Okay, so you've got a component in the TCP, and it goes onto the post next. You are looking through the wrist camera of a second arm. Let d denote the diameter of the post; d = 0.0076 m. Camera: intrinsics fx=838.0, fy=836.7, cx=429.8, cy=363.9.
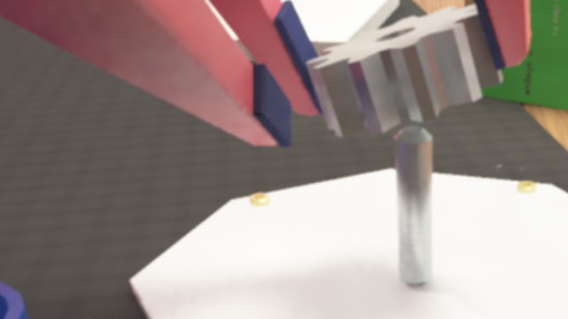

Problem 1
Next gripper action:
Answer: Tilt the component's top 16° right and 3° closer to the camera, pivoting on its leading end. Move the component 0.5 mm left and 0.8 mm closer to the camera. Then push it straight on.
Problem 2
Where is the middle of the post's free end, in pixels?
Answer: [413, 128]
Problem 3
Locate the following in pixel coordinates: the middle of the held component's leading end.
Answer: [415, 101]
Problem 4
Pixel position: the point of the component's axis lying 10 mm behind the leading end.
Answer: [399, 50]
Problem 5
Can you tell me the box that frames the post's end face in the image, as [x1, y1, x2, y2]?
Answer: [403, 125, 423, 131]
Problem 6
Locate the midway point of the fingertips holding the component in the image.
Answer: [411, 82]
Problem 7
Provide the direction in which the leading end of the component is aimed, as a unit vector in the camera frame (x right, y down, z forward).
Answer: [0.28, 0.83, 0.48]
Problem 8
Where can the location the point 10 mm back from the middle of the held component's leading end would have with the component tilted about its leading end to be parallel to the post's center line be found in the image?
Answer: [414, 48]
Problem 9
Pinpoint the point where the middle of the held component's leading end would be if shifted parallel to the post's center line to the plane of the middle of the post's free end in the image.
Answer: [415, 127]
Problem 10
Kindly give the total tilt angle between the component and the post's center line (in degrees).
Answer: 16
